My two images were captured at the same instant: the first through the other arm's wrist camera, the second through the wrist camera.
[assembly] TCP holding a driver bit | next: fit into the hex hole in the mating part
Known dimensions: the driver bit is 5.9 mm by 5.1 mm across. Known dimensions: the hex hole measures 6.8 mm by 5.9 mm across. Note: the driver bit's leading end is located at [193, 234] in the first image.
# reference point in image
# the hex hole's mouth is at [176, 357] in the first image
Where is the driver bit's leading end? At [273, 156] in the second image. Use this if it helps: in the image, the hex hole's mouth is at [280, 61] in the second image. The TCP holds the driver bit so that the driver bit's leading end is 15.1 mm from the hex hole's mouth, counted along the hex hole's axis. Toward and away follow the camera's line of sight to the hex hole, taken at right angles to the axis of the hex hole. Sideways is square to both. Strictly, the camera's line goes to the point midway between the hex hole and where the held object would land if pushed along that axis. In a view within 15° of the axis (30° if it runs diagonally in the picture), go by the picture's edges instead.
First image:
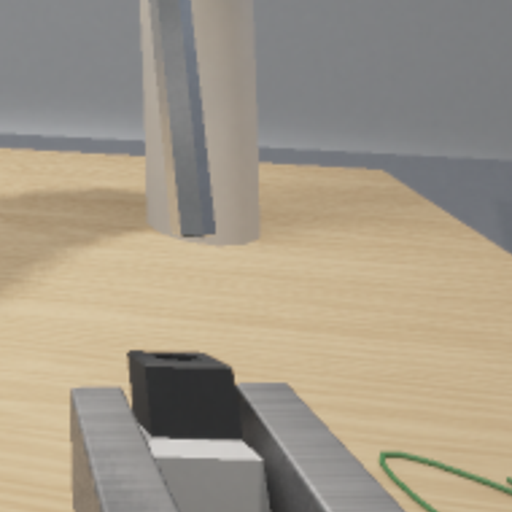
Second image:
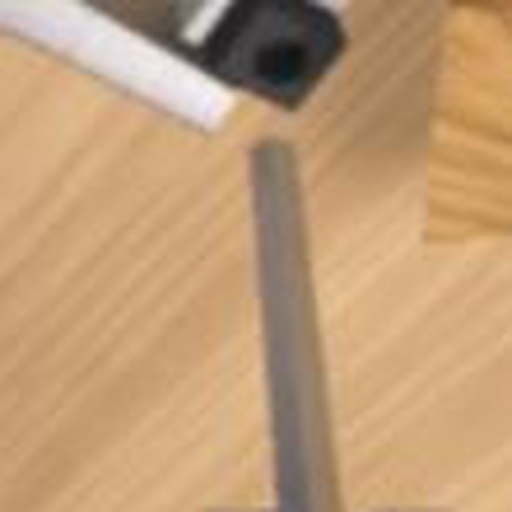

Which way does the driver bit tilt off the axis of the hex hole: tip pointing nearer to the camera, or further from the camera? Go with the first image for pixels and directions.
Further

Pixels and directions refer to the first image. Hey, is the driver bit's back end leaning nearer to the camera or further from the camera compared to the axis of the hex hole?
Nearer

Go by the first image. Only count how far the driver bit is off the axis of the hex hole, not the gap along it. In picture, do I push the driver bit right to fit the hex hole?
No

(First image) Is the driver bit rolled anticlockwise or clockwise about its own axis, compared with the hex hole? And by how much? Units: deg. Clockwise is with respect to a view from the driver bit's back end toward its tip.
12° anticlockwise
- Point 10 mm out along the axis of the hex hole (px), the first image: [166, 274]
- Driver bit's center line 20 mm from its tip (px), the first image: [178, 86]
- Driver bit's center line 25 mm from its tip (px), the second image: [286, 286]
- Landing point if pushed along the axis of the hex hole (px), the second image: [250, 82]
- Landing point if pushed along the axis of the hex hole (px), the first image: [210, 359]

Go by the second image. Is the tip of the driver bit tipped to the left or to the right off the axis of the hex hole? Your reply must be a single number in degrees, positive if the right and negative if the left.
5
